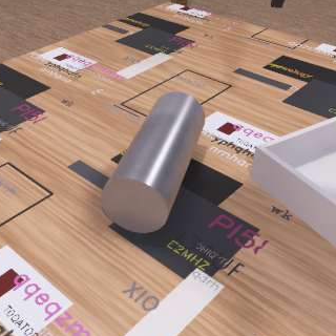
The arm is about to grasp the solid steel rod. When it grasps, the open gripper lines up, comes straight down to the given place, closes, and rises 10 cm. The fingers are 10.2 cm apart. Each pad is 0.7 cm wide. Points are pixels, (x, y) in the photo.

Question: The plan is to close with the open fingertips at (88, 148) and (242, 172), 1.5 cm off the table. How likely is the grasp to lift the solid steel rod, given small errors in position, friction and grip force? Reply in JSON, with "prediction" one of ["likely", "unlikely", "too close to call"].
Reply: {"prediction": "likely"}
